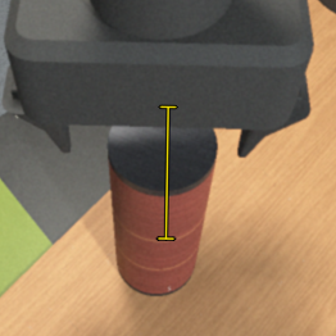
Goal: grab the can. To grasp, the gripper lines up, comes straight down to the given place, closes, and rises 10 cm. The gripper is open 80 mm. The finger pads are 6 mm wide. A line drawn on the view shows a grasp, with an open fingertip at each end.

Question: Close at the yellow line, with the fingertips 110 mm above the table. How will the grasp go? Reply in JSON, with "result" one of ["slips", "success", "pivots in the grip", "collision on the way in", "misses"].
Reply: {"result": "success"}
